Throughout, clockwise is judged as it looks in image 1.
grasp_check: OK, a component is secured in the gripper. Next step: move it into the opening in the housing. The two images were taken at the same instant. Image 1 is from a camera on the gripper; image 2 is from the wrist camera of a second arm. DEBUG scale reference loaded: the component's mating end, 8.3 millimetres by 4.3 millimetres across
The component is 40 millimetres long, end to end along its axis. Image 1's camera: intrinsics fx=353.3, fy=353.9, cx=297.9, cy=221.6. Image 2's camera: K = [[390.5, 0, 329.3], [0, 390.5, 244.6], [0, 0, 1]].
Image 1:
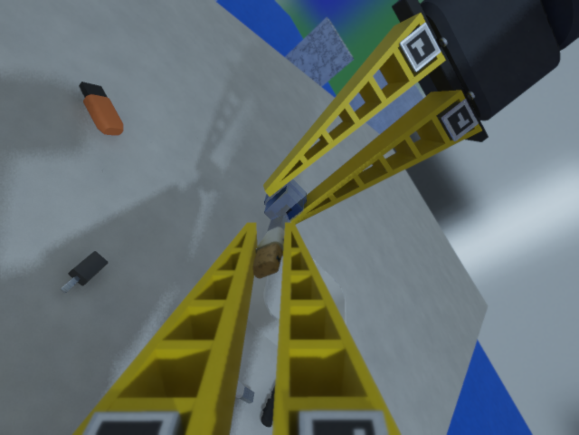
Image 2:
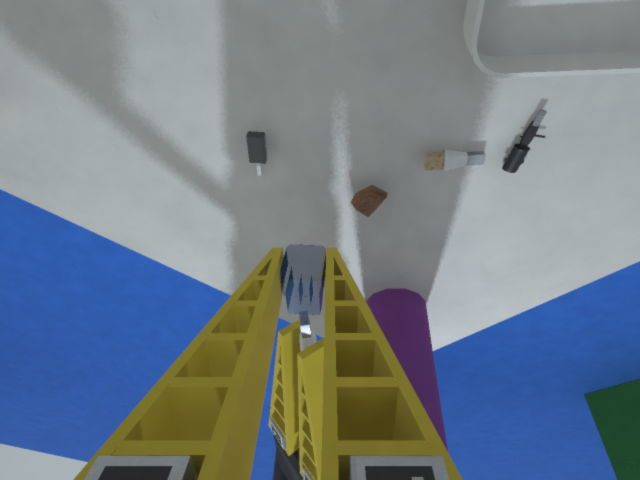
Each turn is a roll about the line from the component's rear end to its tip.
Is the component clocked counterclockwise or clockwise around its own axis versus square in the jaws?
counterclockwise
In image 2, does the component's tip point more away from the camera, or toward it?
toward
